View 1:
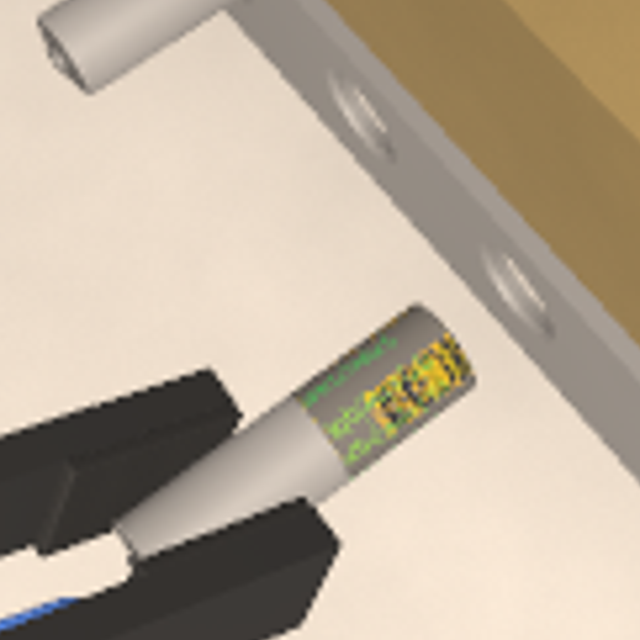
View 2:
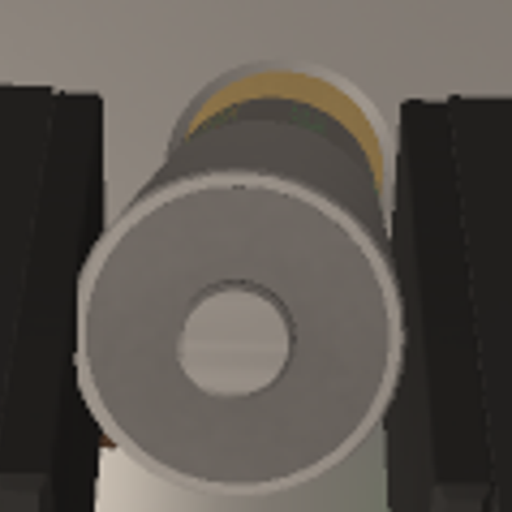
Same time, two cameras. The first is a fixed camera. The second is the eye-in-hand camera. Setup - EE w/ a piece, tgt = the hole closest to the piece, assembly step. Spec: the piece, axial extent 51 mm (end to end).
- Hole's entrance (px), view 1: (516, 291)
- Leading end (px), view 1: (446, 343)
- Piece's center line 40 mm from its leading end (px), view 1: (206, 521)
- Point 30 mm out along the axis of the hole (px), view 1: (341, 418)
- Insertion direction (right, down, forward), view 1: [0.78, -0.54, 0.31]
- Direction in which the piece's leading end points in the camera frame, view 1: [0.77, -0.55, 0.31]
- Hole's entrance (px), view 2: (280, 175)
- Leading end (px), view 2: (271, 202)
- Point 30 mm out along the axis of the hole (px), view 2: (274, 226)
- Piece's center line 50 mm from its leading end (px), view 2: (236, 337)
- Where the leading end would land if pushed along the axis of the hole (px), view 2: (274, 183)
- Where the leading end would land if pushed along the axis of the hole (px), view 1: (518, 291)
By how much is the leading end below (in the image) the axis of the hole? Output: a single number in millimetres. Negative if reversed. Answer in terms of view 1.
+0.1
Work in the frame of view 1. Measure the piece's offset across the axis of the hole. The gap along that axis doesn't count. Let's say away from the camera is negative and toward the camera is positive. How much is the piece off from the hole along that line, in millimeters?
+0.8 mm
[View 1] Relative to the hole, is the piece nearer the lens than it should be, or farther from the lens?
Nearer
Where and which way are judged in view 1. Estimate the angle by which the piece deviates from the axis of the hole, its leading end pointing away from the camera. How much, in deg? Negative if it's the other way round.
0
